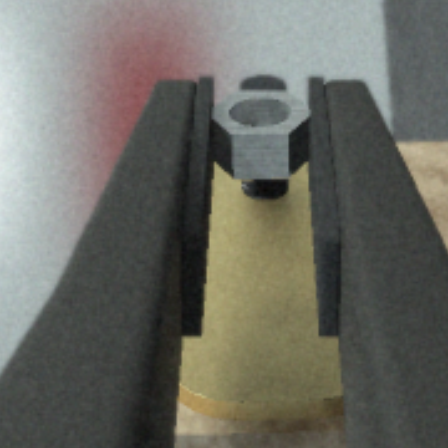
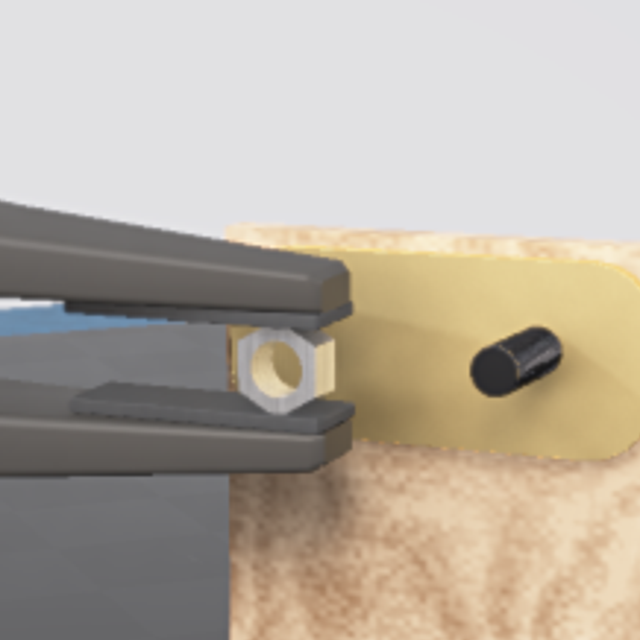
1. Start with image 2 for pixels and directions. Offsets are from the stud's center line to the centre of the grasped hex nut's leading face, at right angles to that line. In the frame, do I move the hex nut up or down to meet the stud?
down
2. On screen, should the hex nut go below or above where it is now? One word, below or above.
below
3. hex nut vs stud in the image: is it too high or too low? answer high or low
high
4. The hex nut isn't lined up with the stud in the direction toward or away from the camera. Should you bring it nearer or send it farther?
Nearer
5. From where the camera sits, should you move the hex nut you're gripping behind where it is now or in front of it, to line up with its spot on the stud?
In front
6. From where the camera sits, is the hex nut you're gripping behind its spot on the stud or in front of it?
Behind
